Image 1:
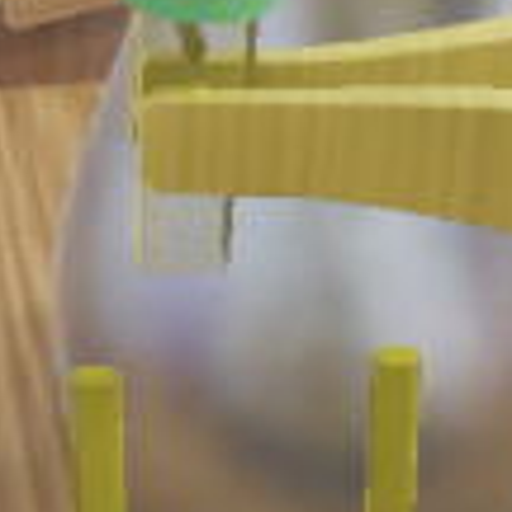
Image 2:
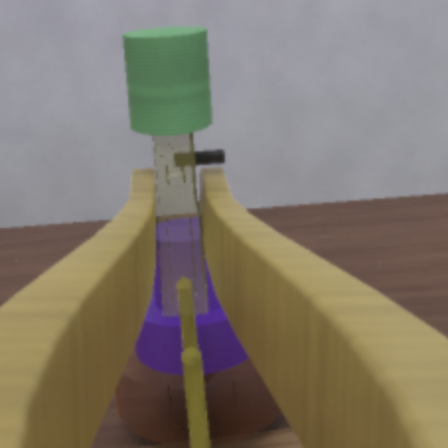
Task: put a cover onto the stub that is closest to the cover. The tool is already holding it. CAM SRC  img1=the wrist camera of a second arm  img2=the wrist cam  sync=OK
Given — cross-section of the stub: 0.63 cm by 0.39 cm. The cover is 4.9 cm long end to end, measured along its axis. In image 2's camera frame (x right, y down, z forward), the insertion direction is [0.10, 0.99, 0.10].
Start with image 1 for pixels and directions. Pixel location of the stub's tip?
[94, 370]
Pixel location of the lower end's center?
[181, 260]
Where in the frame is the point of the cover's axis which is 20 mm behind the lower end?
[191, 107]
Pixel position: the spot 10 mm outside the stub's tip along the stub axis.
[90, 301]
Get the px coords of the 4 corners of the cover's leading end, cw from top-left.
[134, 244], [219, 244], [228, 277], [141, 277]
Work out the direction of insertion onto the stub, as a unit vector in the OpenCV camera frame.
[-0.02, 0.78, 0.62]
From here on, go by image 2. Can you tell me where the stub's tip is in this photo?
[191, 352]
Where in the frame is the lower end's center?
[184, 302]
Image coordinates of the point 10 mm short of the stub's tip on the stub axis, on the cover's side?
[186, 304]
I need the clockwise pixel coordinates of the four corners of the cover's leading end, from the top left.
[162, 290], [203, 287], [208, 314], [163, 318]
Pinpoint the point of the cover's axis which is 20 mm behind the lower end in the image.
[176, 196]
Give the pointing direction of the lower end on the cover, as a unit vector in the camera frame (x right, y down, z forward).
[0.07, 0.98, 0.18]
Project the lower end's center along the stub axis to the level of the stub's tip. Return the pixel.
[192, 381]
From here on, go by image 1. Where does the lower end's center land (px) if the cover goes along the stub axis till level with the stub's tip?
[182, 365]
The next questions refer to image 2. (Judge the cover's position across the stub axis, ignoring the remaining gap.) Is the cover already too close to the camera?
Yes
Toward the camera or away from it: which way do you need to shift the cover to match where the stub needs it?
Away
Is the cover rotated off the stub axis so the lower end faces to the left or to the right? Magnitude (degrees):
1.5° left
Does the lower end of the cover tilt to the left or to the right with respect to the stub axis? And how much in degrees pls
1.5° left
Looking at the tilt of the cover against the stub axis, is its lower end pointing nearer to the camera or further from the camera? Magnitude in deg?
4.6° further
